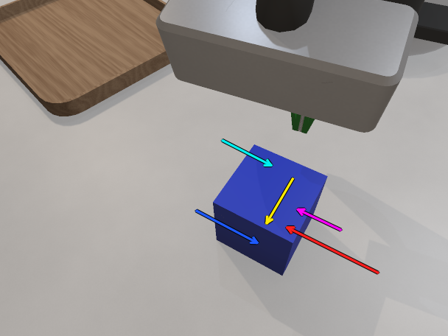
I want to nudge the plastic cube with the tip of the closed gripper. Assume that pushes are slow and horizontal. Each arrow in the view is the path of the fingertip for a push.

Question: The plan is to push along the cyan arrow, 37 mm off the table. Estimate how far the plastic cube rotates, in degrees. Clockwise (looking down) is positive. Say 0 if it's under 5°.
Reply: 23
